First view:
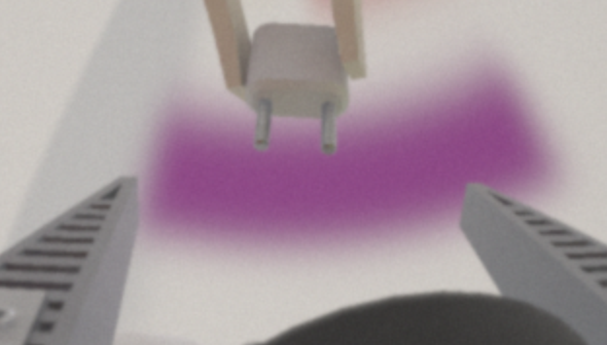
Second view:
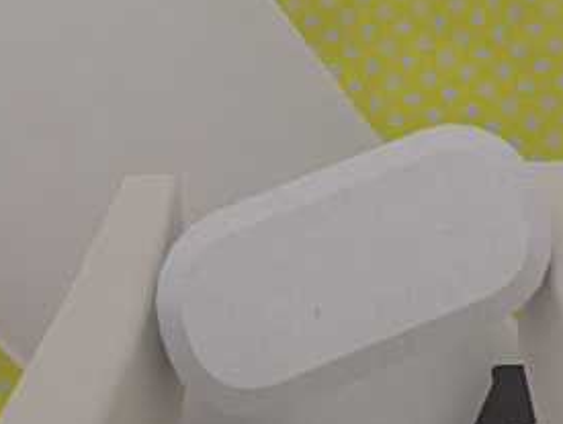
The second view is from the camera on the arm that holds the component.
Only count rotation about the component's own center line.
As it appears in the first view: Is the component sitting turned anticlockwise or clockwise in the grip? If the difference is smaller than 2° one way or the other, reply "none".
clockwise
